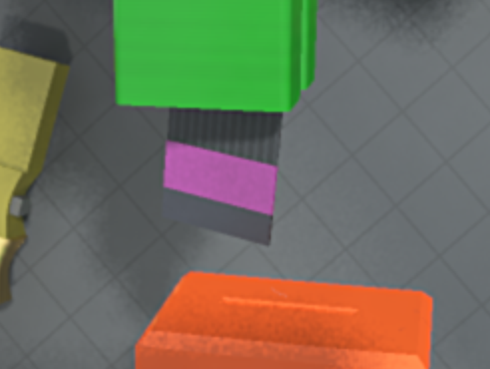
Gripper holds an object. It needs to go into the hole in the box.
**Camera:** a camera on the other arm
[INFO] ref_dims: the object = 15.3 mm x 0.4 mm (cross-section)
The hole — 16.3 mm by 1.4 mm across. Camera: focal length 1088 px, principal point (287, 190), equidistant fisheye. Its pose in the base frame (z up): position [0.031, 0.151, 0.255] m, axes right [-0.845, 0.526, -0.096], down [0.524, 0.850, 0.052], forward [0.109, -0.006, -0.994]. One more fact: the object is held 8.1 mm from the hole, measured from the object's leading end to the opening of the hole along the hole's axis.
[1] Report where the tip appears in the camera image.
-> (214, 230)
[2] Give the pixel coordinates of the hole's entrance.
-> (288, 306)
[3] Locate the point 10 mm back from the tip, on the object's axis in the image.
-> (220, 152)
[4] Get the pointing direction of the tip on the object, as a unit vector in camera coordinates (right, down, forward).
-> [-0.10, 0.95, 0.30]
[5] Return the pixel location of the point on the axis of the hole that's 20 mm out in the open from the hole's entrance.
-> (295, 146)
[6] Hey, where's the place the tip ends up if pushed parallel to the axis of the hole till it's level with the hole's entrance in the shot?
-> (213, 291)
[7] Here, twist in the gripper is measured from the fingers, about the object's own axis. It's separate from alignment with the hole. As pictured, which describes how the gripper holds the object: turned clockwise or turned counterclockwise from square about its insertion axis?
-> It's held turned clockwise from square.
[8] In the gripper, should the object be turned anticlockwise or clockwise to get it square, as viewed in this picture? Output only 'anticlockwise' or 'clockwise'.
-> anticlockwise
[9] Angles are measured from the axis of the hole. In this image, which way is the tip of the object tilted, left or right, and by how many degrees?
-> Left, 3 degrees
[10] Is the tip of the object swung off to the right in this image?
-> No.
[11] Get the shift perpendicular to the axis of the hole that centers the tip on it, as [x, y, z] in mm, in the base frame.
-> [-7.7, 6.2, 2.7]
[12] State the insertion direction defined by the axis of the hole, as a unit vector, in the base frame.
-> [0.57, 0.80, -0.21]
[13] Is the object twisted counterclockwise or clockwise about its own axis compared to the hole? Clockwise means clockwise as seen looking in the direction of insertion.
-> clockwise
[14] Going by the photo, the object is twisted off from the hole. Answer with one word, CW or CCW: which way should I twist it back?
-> CCW
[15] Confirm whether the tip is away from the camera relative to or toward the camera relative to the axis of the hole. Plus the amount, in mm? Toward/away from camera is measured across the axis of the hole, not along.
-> 4.0 mm away
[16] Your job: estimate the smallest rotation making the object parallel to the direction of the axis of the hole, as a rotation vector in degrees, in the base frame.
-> [2, 0, 4]
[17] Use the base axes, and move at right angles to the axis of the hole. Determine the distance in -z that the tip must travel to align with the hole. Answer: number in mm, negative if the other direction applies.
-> -2.7
